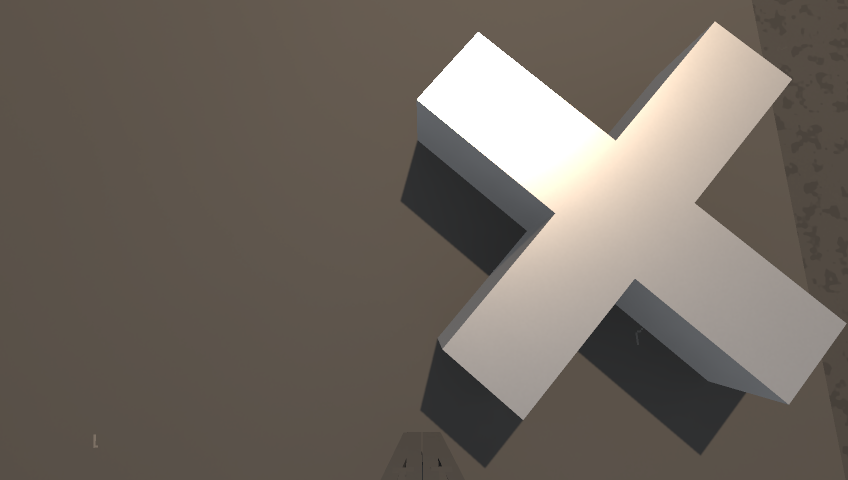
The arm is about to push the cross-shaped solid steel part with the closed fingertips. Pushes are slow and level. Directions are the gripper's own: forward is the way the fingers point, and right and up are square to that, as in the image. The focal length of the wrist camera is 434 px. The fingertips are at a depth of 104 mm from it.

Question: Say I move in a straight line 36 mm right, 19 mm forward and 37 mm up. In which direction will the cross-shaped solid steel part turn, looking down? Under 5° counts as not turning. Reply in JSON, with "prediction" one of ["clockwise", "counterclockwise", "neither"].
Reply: {"prediction": "neither"}

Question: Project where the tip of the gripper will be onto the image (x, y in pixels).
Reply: [563, 265]

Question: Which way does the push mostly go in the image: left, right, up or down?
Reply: up

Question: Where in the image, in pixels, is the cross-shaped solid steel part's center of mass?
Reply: [601, 218]

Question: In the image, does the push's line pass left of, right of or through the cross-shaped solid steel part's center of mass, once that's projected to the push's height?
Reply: Through it

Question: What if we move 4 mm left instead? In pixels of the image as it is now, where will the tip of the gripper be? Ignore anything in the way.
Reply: [404, 443]
